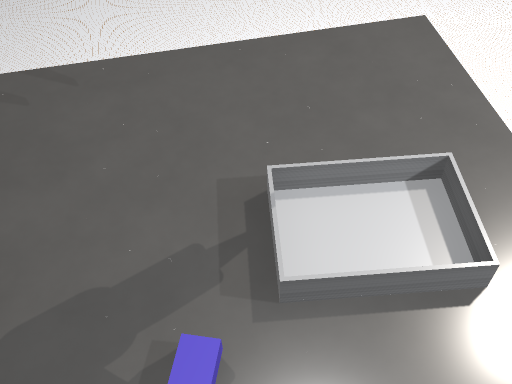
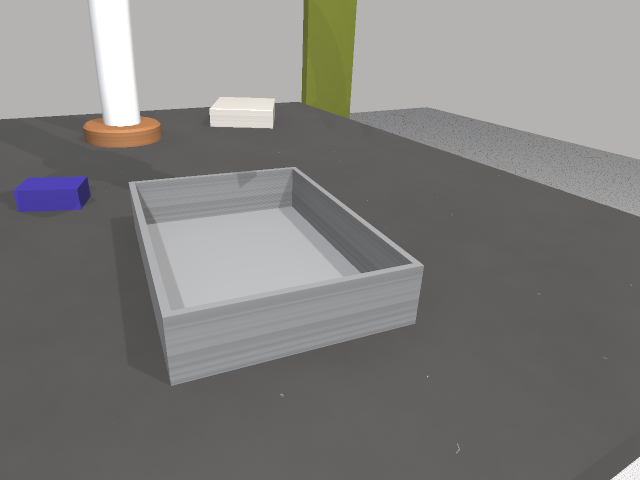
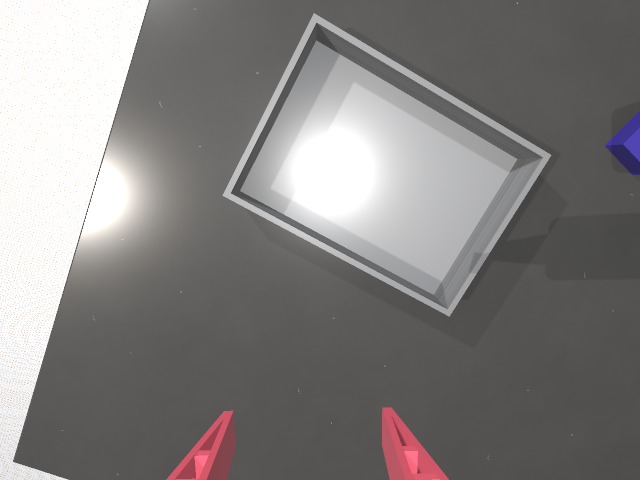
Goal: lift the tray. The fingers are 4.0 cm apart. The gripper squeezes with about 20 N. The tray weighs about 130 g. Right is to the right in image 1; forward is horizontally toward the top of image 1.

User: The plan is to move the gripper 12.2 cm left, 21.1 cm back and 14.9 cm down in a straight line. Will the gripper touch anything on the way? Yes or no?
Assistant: No
